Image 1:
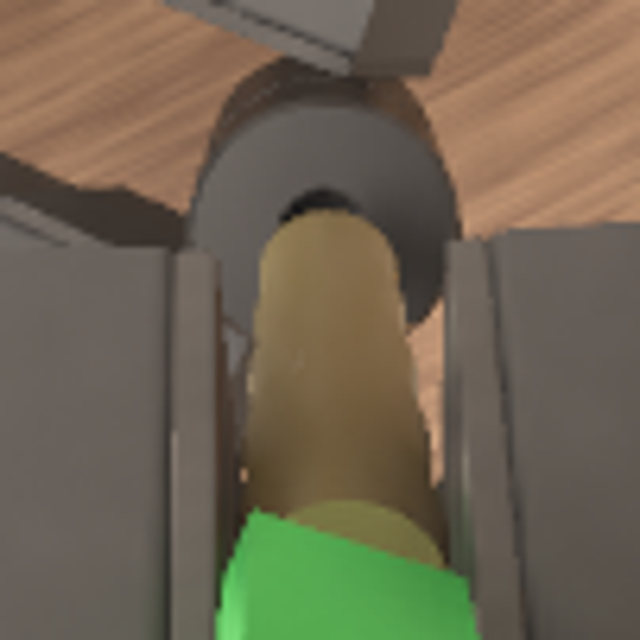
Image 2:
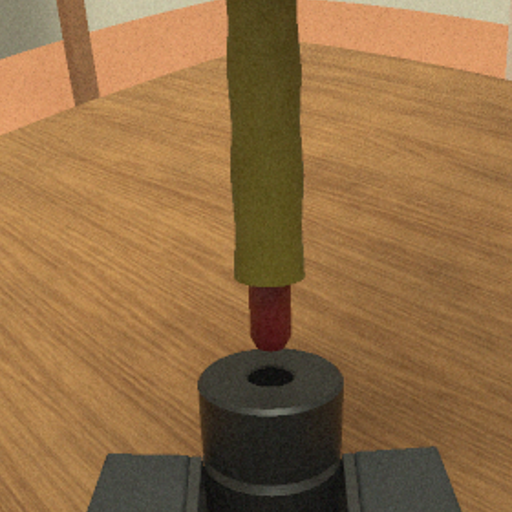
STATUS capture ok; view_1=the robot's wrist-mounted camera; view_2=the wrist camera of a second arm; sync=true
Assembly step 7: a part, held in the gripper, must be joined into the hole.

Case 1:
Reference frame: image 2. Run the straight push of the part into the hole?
Yes. It's lined up and straight, so push it straight in.
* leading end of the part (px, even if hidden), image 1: (326, 247)
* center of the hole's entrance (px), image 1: (324, 233)
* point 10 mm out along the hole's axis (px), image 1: (325, 276)
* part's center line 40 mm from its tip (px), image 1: (340, 521)
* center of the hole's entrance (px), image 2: (270, 375)
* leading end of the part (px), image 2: (270, 345)
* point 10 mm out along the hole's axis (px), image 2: (268, 272)
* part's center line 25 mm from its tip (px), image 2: (263, 62)
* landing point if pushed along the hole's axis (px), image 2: (271, 375)
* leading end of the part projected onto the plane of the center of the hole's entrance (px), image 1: (326, 235)
